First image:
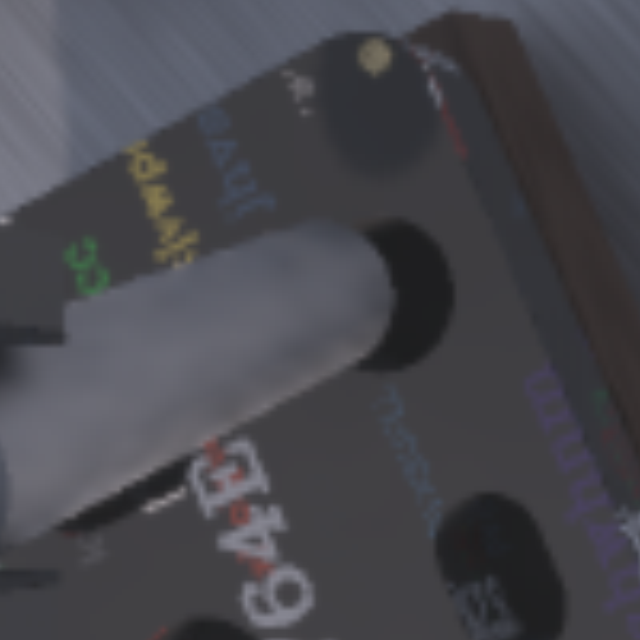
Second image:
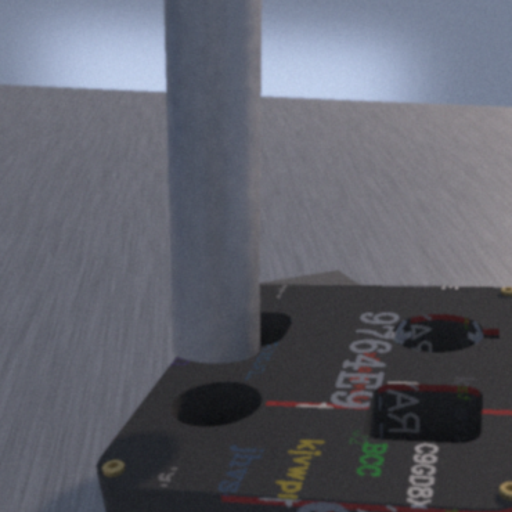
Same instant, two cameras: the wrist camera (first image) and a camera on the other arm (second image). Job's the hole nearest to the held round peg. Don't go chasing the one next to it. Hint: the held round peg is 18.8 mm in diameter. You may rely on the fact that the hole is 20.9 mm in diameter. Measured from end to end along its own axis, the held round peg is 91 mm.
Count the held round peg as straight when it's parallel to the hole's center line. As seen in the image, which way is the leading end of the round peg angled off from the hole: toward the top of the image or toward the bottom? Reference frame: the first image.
top
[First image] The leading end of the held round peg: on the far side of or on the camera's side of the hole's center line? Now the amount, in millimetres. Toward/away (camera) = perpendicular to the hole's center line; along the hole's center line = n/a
far side, 2.2 mm
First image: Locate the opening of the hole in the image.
(379, 294)
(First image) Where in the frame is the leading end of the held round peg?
(323, 294)
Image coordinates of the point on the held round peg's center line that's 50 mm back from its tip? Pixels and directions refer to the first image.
(139, 375)
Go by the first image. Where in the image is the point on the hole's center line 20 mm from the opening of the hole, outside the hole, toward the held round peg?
(321, 294)
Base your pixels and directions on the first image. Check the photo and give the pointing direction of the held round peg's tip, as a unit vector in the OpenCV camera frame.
[0.32, -0.24, 0.92]
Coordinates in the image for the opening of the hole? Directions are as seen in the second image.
(216, 403)
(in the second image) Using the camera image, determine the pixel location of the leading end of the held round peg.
(216, 349)
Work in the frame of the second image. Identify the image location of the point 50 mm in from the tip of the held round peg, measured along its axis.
(214, 111)
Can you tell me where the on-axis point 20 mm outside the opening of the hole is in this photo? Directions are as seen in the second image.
(205, 323)
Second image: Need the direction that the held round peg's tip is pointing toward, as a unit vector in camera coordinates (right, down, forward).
[-0.03, 0.95, 0.32]
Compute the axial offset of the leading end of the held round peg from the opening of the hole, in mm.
14.2 mm
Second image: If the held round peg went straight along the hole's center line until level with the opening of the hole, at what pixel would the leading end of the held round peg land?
(223, 405)
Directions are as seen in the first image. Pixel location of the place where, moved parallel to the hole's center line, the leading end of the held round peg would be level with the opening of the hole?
(364, 294)
